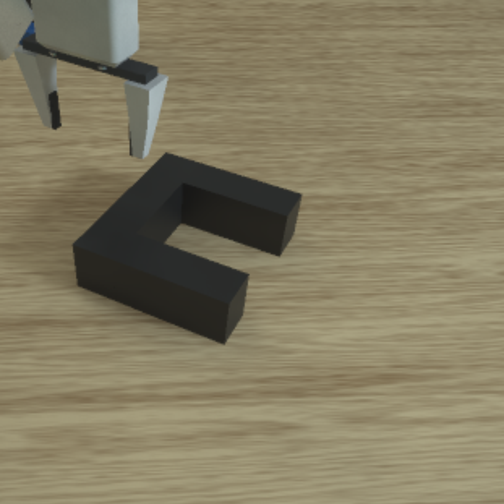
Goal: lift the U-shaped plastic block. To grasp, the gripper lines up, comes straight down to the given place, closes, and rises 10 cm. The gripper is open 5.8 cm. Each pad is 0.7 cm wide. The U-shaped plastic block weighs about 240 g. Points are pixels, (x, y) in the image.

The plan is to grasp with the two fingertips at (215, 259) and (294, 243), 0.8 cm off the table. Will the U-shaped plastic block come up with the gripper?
No
